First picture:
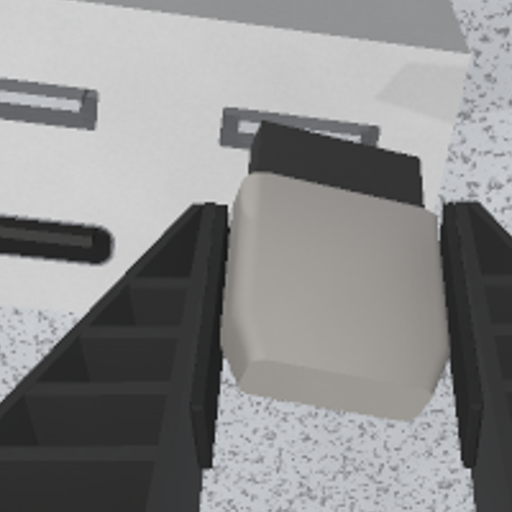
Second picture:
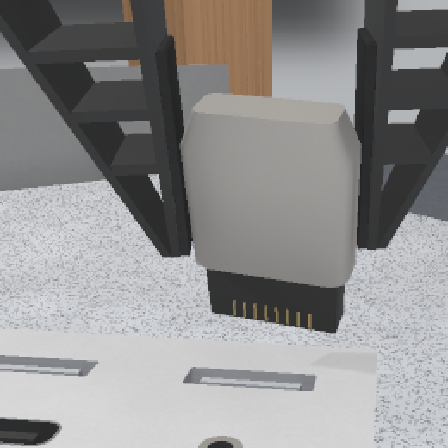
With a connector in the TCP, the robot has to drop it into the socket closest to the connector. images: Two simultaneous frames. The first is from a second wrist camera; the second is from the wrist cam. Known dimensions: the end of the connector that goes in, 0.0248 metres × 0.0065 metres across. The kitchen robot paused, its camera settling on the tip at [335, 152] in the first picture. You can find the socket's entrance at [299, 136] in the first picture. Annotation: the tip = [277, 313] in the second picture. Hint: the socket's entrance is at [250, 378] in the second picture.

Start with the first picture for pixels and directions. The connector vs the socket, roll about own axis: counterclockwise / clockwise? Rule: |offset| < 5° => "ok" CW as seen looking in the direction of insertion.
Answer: Clockwise

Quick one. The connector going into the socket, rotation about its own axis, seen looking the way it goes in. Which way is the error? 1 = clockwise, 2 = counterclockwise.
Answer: 1

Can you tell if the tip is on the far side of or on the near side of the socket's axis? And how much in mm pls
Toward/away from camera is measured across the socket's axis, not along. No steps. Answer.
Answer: Near side, 4 mm

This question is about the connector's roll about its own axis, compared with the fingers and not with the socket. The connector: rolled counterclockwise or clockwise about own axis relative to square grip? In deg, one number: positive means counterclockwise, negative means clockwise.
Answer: -19

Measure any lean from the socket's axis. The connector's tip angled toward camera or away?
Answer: toward

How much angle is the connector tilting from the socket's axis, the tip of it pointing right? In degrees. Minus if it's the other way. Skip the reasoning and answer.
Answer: 2

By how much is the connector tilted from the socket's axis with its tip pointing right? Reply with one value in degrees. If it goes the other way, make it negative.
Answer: 2

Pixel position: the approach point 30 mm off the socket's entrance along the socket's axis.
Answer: [300, 241]

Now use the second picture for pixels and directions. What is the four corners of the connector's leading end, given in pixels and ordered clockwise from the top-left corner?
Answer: [223, 294], [343, 313], [335, 334], [211, 313]

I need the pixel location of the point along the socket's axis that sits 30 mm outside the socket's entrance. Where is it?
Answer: [246, 226]

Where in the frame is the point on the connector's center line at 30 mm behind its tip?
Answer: [270, 167]

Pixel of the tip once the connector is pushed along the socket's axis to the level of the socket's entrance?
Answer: [277, 370]

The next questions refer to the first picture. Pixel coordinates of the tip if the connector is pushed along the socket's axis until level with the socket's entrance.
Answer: [332, 115]
